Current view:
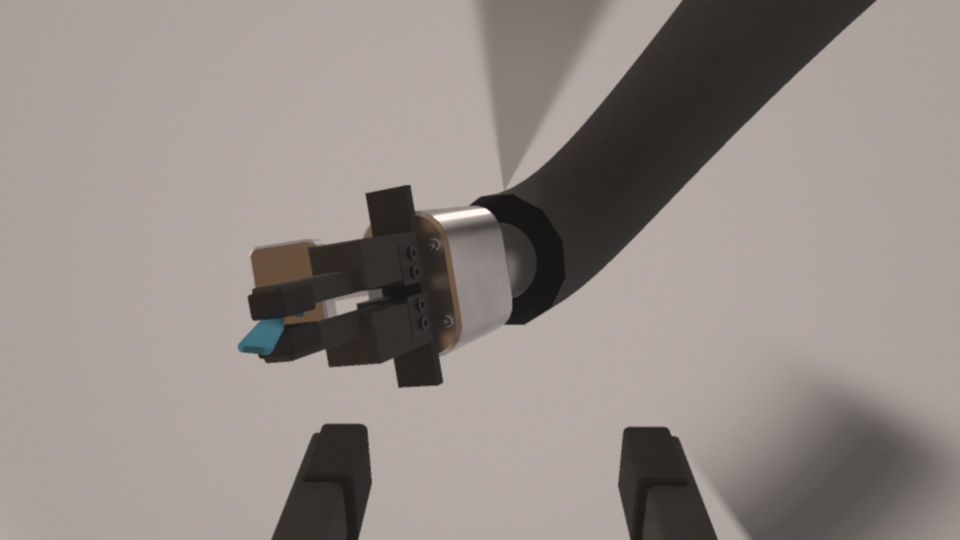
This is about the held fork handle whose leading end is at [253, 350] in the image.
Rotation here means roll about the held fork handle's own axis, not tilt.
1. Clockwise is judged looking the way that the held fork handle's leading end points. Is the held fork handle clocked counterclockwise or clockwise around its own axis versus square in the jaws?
counterclockwise
